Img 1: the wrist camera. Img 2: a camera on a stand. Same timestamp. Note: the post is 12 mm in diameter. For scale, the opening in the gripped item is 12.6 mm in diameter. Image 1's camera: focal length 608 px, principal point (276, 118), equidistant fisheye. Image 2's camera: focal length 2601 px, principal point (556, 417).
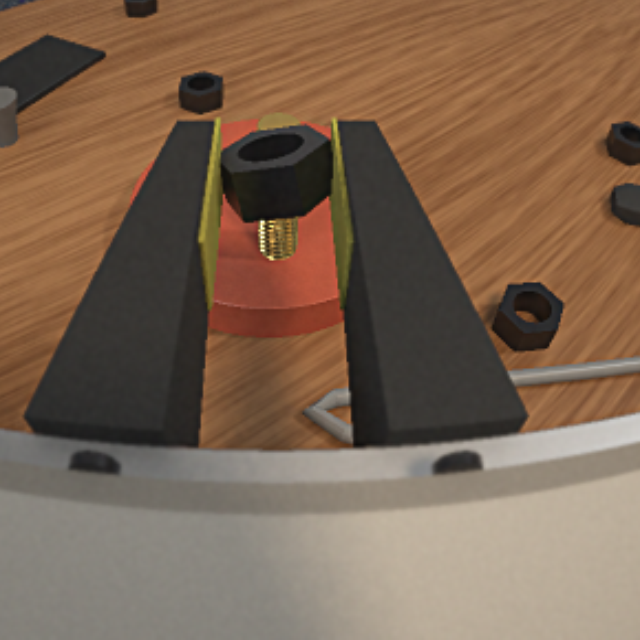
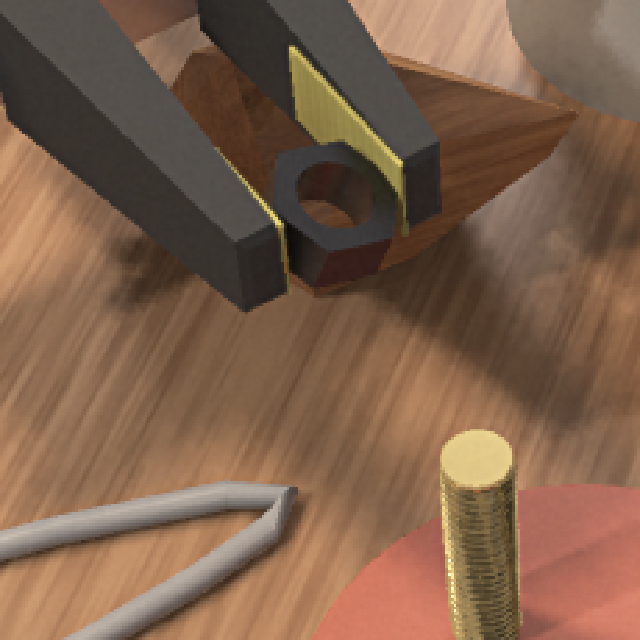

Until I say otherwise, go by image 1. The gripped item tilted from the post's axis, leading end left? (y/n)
no

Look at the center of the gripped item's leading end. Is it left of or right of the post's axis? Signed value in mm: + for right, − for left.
0.8

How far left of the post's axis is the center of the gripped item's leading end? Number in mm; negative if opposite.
-0.8

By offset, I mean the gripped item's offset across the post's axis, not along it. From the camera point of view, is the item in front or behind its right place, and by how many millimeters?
In front, 42.6 mm

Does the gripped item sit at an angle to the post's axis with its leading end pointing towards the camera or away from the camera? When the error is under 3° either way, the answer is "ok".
towards

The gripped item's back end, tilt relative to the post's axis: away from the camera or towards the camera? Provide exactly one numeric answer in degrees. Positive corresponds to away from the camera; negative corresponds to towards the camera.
15
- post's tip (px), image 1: (279, 124)
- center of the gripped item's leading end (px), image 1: (282, 195)
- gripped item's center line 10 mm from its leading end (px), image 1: (270, 147)
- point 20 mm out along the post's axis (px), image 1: (279, 56)
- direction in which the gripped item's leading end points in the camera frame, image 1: [0.21, 0.93, 0.31]
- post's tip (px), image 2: (477, 457)
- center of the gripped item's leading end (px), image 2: (319, 233)
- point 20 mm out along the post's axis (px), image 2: (472, 374)
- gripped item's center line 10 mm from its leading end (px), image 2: (335, 195)
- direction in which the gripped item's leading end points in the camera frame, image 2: [-0.31, 0.52, 0.79]
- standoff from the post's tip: 13.0 mm
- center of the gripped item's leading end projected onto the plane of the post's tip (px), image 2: (326, 288)
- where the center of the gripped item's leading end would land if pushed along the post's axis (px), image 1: (281, 243)

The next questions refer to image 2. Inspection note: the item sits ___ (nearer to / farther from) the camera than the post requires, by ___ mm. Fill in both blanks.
Farther from, 37.0 mm

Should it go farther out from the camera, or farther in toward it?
Farther in toward the camera, 37.0 mm.

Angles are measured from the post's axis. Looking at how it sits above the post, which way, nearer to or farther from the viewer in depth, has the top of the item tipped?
Toward the viewer

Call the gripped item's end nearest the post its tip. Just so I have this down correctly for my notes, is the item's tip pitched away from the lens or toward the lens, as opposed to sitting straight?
Away

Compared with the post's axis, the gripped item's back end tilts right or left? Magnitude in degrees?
18° right

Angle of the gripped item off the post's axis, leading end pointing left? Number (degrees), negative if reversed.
18
